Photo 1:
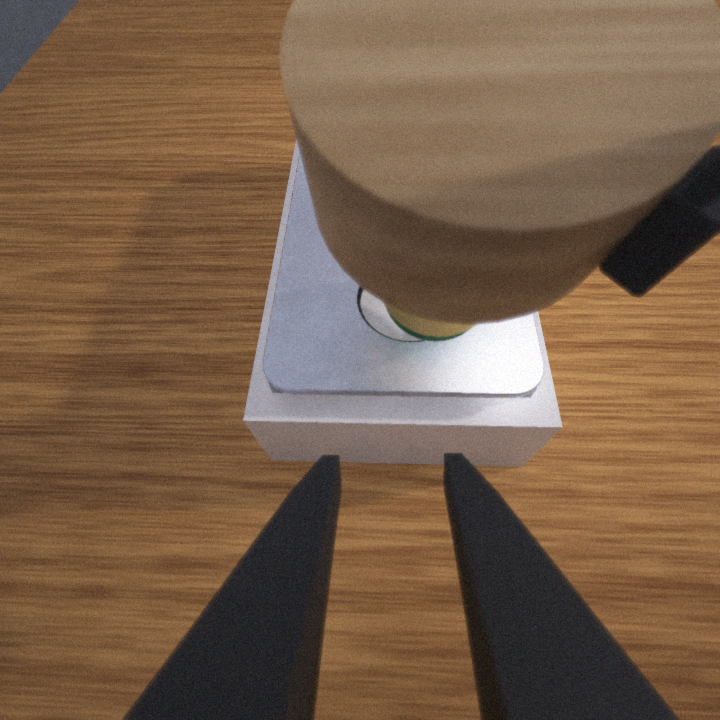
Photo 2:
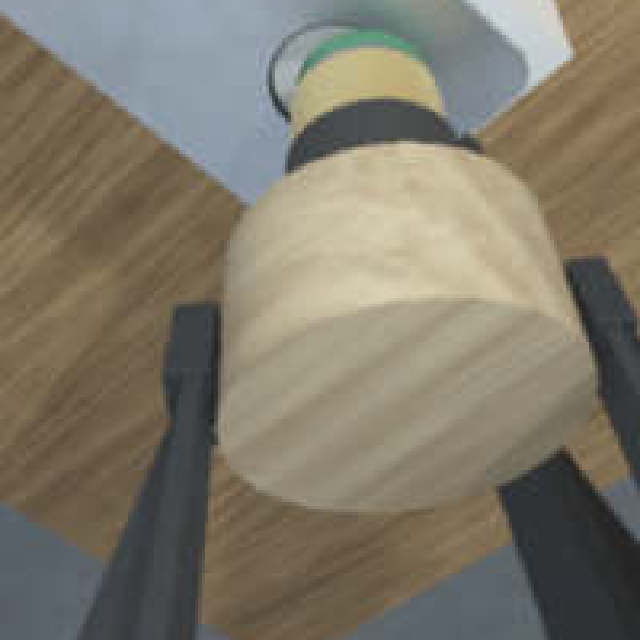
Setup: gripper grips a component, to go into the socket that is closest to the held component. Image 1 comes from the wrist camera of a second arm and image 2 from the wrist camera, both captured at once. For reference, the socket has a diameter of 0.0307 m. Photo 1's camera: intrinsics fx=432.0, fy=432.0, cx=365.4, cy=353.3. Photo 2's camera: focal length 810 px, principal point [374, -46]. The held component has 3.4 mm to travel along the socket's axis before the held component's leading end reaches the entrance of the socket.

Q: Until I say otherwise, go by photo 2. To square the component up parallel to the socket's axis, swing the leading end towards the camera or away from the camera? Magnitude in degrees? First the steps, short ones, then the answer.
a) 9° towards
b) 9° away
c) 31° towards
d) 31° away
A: If it were straight, the component would be seen about 32° from end-on
It's seen about 41° from end-on
Its tail end leans 41 - 32 = 9° away from the camera, so its leading end points towards the camera
Answer: b
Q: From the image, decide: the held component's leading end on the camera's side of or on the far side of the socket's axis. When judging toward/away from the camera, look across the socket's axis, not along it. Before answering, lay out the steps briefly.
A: Photo 2: leading end at [361, 79], socket at [336, 84]
Photo 1: leading end at [433, 295], socket at [409, 297]
Let g be the gap along the axis, d the offset away from photo 2's camera, and s the offset to the right in photo 2
s ≈ 5.7 mm
In photo 2 it looks -2.2 mm out along the axis: 0.53 g + 0.84 d - 0.02 s = -2.2
In photo 1 it looks 1.2 mm out along the axis: 0.62 g - 0.52 d - 0.59 s = 1.2
Solving: g = 3.5 mm, d = -4.7 mm
Answer: Camera's side
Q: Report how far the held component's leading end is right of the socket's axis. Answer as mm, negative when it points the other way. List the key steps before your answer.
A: Leading end at [361, 79], socket at [336, 84]
Gap along the axis ≈ 3.4 mm
Pushed straight in, it lands at [362, 71]
Its miss has a component of 23.9 px right
Scale that way ≈ 4.23 px/mm
Offset = 23.9 / 4.23 = 5.7 mm
Answer: 5.7
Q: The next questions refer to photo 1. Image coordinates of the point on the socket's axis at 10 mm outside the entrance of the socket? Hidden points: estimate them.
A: [411, 276]
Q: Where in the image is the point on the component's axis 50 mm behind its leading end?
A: [462, 182]
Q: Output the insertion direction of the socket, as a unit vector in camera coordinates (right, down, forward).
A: [0.03, 0.51, 0.86]
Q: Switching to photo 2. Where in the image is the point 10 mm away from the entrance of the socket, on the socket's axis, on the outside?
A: [331, 108]
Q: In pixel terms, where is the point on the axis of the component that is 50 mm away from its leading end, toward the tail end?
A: [388, 262]
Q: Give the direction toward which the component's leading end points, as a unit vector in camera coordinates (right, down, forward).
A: [-0.11, -0.53, 0.84]
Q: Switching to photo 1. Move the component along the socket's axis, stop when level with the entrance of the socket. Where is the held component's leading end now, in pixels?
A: [432, 302]
